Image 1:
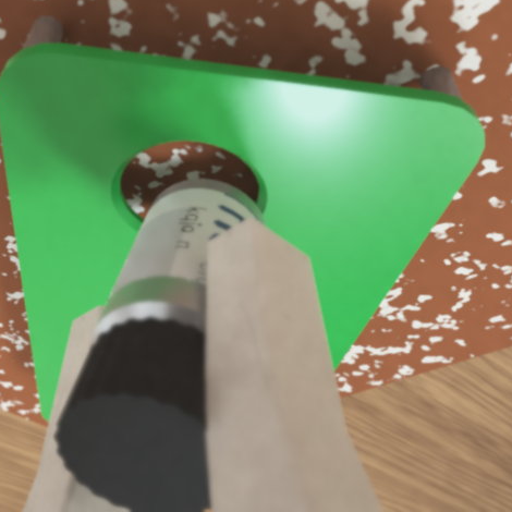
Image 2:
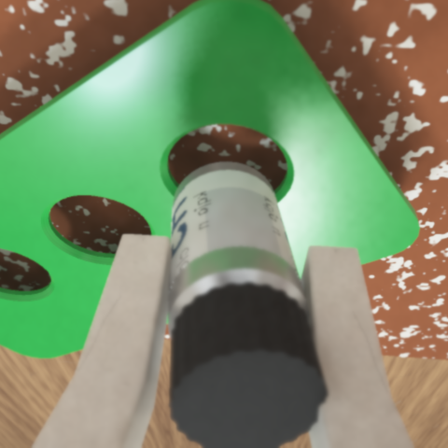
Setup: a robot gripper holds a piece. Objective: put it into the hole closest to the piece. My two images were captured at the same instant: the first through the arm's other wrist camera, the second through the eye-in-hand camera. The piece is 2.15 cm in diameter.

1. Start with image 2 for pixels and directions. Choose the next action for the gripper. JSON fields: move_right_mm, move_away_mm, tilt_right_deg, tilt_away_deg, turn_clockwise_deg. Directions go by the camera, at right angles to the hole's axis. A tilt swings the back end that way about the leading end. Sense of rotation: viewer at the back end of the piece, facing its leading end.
{"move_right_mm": 0.1, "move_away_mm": -5.3, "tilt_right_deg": -6, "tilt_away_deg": 18, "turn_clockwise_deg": 0}
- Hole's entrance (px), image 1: (188, 198)
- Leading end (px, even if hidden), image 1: (207, 226)
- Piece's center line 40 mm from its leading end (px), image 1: (158, 400)
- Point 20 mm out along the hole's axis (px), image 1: (181, 293)
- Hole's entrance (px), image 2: (226, 174)
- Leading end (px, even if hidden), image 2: (223, 202)
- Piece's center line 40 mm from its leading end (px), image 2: (242, 353)
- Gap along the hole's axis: 2.9 mm
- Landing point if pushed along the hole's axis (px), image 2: (224, 191)
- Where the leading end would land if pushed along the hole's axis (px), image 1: (207, 214)
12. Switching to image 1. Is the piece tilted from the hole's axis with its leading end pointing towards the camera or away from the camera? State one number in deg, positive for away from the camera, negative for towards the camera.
17
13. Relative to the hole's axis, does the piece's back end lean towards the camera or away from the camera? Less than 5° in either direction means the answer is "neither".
Towards
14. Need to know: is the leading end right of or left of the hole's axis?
Right
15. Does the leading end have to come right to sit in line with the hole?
No
